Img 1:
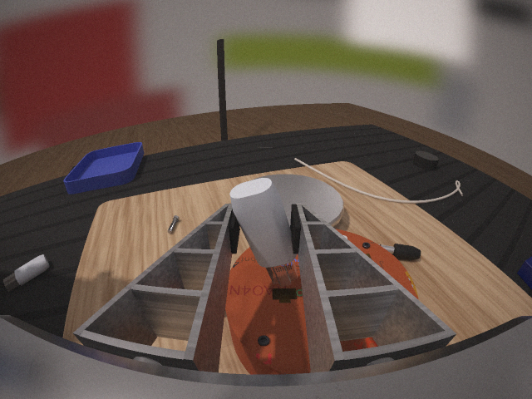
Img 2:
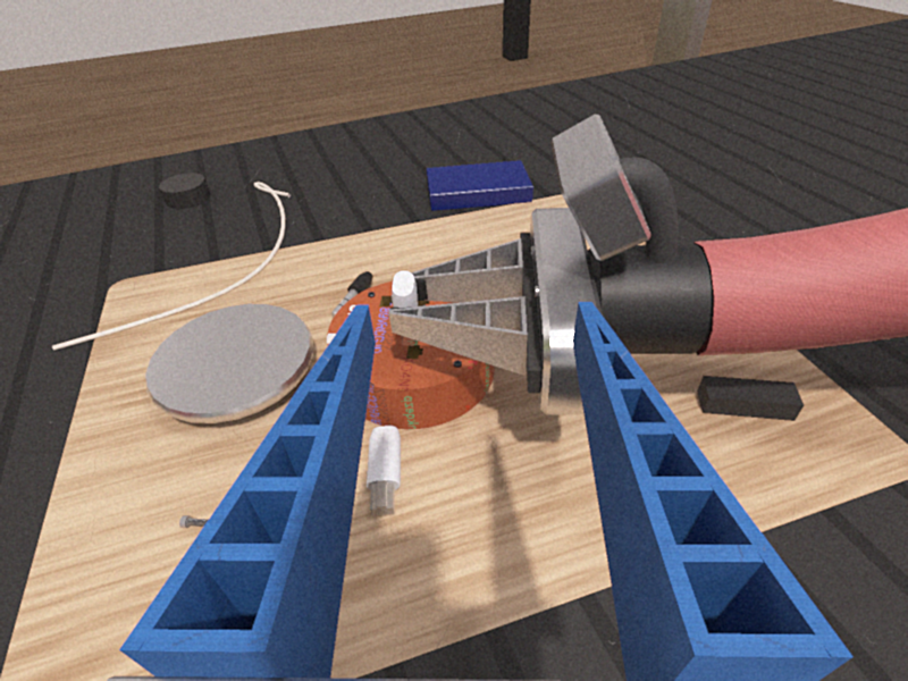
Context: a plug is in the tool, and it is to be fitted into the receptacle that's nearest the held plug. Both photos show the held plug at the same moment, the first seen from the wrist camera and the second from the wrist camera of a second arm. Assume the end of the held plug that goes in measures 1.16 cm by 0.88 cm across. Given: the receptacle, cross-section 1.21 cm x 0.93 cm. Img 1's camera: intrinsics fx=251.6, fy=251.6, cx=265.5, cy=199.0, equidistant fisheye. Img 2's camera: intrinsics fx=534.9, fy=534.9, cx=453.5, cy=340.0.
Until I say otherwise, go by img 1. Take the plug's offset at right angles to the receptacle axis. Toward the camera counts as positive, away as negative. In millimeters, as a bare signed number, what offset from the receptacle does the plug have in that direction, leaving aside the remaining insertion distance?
-1.3
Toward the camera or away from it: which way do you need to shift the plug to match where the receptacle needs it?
Toward
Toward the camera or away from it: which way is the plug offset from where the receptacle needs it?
Away
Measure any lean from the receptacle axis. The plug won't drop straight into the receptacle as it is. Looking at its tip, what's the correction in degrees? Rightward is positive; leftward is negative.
-15.8°
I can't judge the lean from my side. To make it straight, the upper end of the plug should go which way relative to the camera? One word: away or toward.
away
